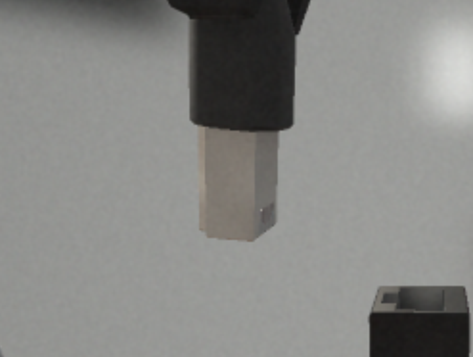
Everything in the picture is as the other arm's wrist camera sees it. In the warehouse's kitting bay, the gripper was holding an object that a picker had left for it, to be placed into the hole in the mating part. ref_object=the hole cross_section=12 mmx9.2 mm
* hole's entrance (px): (420, 298)
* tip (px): (243, 231)
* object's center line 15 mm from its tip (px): (244, 126)
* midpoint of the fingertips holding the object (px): (244, 28)
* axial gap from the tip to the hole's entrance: 9.8 mm
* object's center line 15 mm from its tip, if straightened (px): (235, 125)
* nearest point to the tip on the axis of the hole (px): (420, 232)
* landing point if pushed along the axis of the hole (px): (247, 296)

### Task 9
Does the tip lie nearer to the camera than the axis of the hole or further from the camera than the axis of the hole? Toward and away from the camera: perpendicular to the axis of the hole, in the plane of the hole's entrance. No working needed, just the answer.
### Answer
further

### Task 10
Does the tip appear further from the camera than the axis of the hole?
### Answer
yes

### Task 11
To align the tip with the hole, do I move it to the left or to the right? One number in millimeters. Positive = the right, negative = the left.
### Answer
25.5

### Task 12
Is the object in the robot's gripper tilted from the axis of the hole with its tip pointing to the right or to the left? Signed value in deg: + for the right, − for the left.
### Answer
-5

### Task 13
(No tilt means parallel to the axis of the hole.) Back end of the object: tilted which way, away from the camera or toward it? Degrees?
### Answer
Toward the camera, 3°

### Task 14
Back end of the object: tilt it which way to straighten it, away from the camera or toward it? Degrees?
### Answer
Away from the camera, 3°
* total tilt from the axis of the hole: 6 degrees
